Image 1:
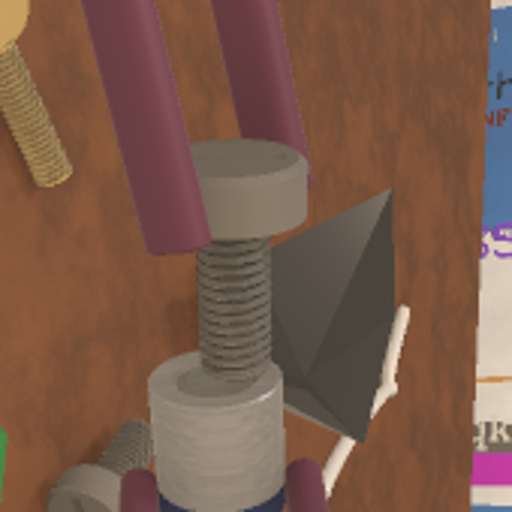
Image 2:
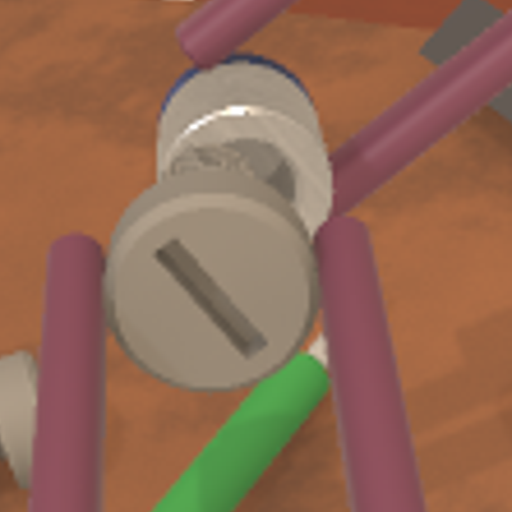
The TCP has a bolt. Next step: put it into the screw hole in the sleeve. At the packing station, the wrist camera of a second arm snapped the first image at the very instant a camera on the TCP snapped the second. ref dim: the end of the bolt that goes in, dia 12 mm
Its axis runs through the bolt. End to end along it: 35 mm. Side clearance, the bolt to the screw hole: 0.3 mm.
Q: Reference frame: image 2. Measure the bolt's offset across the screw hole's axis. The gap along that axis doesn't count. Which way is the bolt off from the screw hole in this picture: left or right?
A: left
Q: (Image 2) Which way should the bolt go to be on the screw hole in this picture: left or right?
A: right
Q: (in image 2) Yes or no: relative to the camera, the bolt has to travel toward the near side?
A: No
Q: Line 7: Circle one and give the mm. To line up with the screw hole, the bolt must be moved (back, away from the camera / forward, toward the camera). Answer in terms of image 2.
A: Back, away from the camera, 1.3 mm
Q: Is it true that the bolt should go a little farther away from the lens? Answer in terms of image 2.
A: Yes
